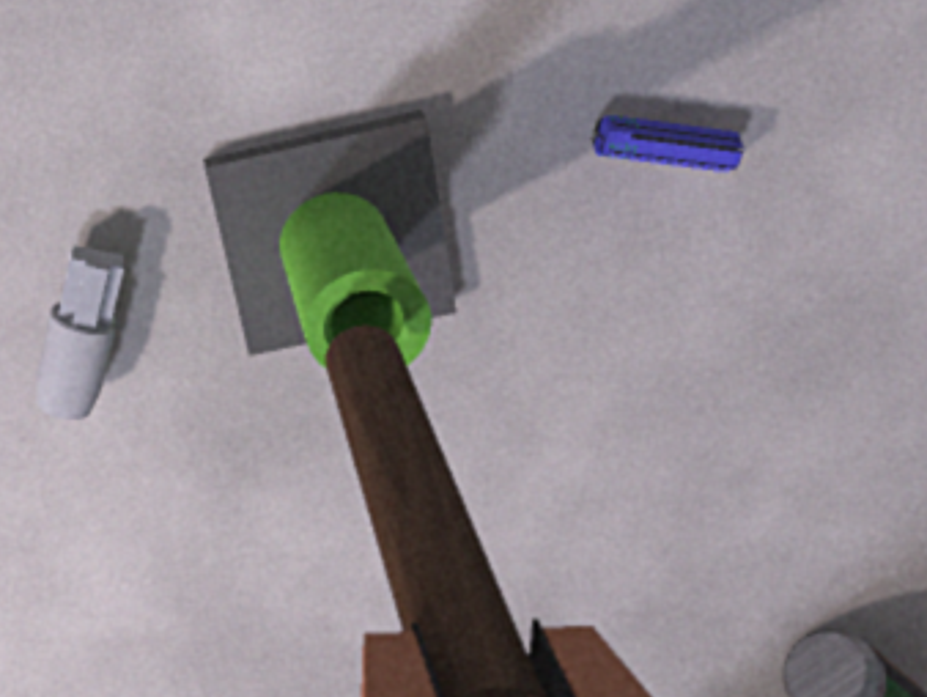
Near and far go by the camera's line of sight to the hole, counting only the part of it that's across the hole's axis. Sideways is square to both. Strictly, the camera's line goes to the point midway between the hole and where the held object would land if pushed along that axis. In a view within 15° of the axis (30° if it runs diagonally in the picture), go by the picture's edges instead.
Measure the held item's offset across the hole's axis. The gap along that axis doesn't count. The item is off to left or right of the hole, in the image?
Left
